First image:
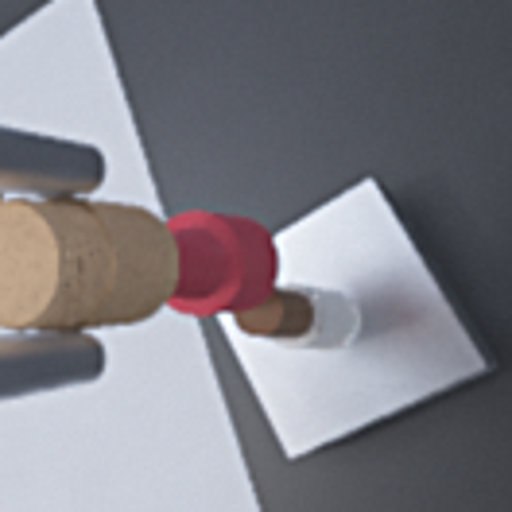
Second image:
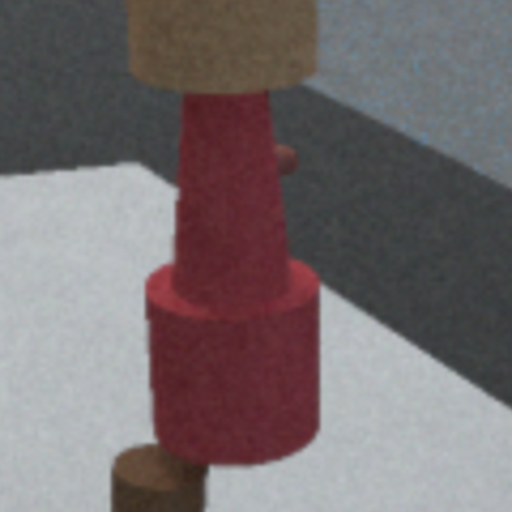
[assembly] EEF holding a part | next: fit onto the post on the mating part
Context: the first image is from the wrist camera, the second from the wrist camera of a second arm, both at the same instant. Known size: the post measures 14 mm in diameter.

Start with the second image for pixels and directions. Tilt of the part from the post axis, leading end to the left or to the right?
Right
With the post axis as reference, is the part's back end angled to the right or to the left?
Left
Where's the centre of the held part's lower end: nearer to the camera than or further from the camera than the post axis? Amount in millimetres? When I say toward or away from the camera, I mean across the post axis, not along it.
Further, 6.2 mm
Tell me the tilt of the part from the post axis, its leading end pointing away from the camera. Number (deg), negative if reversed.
1
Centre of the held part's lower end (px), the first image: (235, 264)
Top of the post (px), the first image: (256, 310)
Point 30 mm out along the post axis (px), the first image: (204, 303)
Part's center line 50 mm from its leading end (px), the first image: (134, 264)
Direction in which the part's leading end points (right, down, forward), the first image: [0.59, 0.00, 0.81]
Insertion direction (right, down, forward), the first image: [0.59, 0.10, 0.80]
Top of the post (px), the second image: (160, 466)
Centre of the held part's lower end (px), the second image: (236, 427)
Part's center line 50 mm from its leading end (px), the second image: (225, 96)
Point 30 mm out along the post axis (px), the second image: (170, 274)
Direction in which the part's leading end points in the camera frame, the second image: [0.00, 0.87, 0.50]
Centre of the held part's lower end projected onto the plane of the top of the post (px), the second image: (234, 451)
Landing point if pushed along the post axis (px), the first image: (241, 265)
